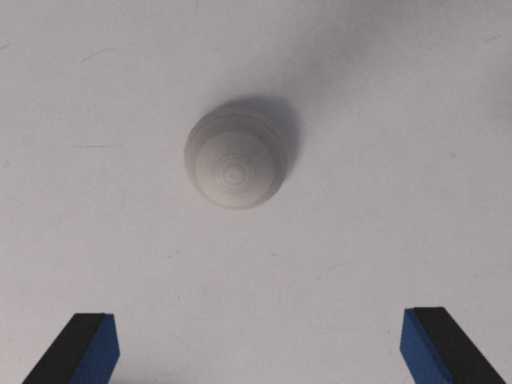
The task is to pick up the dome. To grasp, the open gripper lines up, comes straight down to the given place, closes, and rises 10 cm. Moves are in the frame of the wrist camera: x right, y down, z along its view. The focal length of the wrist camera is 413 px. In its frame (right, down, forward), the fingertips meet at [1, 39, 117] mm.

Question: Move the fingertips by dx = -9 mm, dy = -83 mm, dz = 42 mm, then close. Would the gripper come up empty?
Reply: Yes

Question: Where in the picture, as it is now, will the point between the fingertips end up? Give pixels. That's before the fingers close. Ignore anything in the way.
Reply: [235, 76]
